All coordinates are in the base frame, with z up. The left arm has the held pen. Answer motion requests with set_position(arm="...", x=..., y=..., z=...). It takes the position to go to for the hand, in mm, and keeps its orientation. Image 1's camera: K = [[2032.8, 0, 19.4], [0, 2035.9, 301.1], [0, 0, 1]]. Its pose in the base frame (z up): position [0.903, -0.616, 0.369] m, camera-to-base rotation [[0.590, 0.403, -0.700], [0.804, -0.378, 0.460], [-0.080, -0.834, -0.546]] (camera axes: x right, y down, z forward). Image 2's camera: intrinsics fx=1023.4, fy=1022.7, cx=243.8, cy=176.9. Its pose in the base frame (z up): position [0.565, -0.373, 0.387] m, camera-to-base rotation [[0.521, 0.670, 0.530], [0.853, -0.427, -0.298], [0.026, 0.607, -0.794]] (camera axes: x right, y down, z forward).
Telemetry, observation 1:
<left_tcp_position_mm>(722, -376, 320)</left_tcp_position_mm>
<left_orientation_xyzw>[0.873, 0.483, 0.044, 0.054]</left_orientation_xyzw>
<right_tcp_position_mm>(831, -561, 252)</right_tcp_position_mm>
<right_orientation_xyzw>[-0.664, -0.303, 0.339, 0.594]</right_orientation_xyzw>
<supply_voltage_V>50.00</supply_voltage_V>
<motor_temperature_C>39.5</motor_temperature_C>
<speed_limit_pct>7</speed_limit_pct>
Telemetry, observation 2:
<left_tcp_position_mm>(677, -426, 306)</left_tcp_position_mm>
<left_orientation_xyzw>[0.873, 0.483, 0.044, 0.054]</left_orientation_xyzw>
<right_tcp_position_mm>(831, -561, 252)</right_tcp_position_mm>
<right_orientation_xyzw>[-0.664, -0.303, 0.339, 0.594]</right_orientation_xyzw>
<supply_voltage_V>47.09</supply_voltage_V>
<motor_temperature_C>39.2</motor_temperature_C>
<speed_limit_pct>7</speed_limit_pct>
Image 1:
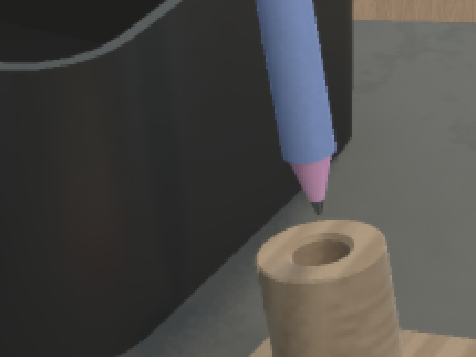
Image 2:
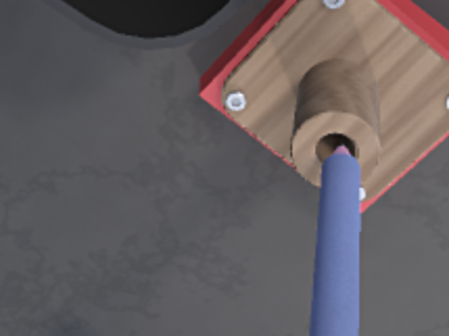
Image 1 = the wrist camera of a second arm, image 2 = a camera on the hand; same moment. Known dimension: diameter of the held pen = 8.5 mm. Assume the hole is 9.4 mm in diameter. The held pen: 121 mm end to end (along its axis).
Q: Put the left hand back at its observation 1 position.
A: set_position(arm="left", x=722, y=-376, z=320)
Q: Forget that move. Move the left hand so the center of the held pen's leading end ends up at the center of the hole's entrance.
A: set_position(arm="left", x=681, y=-429, z=302)
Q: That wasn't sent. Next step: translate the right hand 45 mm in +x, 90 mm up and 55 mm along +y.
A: set_position(arm="right", x=876, y=-506, z=342)
